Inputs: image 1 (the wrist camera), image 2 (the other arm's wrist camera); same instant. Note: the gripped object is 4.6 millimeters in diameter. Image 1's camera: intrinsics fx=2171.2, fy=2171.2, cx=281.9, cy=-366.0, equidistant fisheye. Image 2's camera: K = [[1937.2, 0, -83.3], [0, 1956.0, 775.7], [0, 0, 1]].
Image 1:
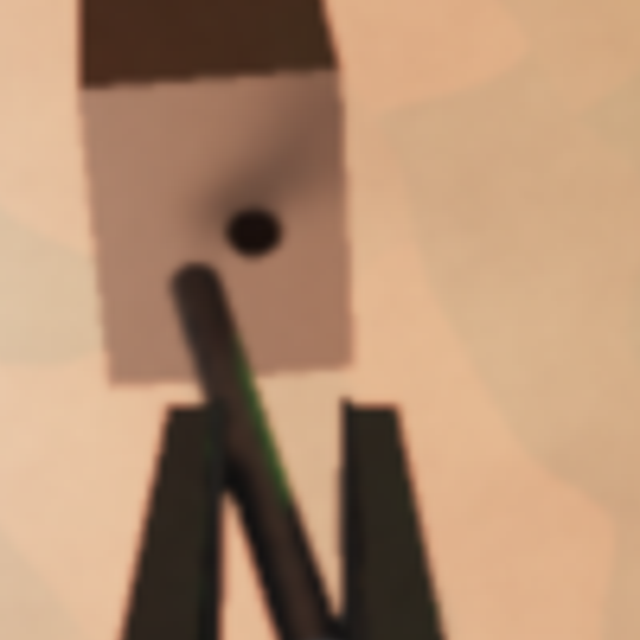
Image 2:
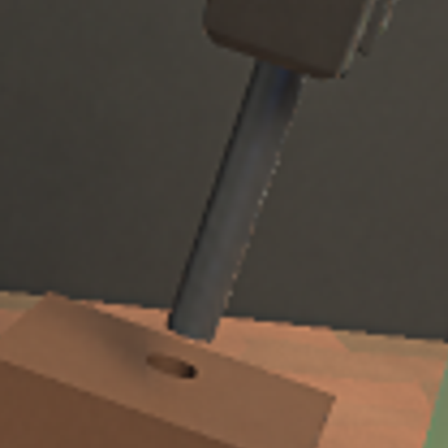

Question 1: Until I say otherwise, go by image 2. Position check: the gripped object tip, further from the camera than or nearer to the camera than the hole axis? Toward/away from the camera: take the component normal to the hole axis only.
Nearer

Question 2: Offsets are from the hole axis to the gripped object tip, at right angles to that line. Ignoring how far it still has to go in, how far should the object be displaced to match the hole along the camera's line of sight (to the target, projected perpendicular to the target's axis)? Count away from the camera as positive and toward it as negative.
+5.5 mm

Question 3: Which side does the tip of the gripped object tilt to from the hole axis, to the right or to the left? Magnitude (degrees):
Left, 1°

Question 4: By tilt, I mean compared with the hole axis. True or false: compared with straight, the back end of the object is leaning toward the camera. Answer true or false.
false

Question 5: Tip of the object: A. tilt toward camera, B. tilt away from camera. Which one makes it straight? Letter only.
B
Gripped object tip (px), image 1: (195, 285)
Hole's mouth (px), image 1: (254, 233)
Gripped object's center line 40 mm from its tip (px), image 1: (295, 595)
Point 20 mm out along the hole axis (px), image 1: (273, 368)
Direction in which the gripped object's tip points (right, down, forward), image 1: [-0.20, -0.27, 0.94]
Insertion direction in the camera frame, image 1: [-0.08, -0.27, 0.96]
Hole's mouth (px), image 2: (171, 366)
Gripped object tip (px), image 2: (189, 333)
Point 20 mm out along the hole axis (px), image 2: (239, 157)
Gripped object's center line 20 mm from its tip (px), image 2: (267, 109)
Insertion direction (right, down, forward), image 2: [-0.23, 0.81, 0.54]
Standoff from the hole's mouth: 5.3 mm
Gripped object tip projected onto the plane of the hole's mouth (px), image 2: (171, 387)
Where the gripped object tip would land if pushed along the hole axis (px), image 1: (192, 251)

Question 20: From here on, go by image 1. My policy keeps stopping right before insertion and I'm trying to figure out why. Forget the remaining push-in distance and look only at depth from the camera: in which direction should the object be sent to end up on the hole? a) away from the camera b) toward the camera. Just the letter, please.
b

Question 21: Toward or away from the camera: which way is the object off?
Away from the camera

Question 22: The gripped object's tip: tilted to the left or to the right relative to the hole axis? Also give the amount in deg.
Left, 7°
